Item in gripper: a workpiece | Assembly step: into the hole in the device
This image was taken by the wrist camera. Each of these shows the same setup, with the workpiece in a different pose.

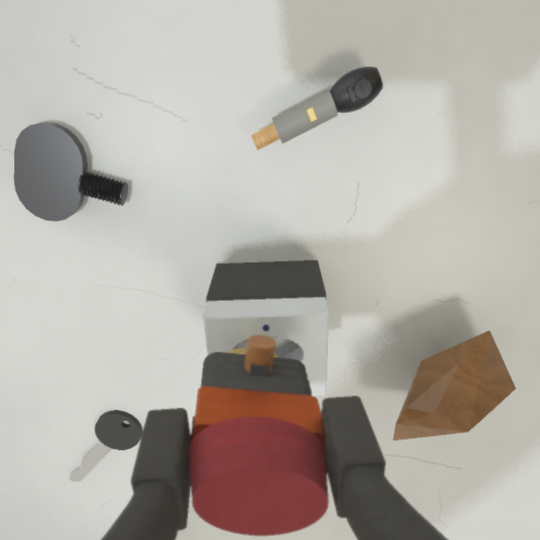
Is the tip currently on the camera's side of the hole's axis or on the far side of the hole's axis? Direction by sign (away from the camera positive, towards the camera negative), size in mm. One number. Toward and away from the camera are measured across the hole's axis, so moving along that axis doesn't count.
0.6

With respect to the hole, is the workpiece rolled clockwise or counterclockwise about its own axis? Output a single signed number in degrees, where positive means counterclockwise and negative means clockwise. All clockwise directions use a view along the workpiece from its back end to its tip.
-11

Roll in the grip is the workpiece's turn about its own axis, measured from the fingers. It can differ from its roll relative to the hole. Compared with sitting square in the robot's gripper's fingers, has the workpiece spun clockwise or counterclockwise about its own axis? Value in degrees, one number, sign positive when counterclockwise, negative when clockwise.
-11

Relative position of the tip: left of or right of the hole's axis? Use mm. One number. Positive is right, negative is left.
-4.4

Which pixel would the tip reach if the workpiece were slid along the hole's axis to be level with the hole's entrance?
(252, 356)

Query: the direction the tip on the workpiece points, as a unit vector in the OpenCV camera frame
[-0.06, -0.50, 0.86]

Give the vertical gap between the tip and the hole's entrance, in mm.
3.4 mm

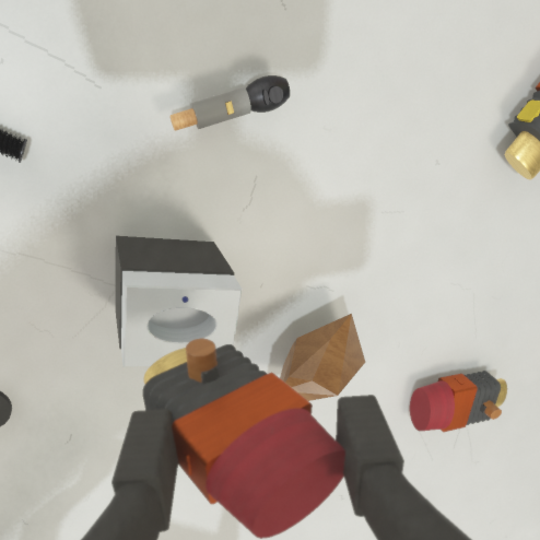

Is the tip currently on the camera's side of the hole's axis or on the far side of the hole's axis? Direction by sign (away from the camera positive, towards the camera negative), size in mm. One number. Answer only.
-1.8

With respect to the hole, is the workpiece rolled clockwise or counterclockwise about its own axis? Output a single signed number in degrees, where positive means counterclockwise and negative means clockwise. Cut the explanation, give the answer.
12

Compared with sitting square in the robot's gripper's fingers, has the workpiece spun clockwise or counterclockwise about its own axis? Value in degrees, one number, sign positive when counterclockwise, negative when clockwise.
-3

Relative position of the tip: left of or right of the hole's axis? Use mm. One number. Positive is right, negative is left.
-5.6

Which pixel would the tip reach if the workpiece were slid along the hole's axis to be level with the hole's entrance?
(163, 326)

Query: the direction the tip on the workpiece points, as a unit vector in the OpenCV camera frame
[-0.62, -0.48, 0.62]

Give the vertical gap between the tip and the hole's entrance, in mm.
22.9 mm
